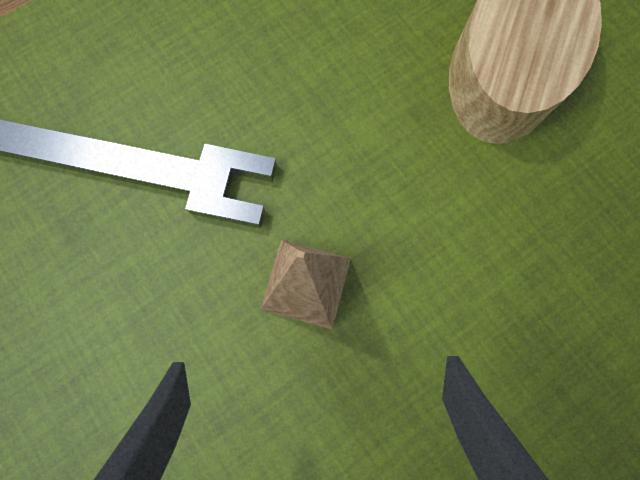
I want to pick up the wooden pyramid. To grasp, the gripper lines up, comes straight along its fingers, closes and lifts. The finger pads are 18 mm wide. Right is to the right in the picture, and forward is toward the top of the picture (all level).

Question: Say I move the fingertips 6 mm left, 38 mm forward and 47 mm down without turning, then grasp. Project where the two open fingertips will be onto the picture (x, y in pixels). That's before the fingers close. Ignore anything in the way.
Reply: [209, 285] and [395, 281]

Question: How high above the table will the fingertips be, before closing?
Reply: 31 mm

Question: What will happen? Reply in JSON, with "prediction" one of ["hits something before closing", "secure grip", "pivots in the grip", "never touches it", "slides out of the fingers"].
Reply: {"prediction": "secure grip"}
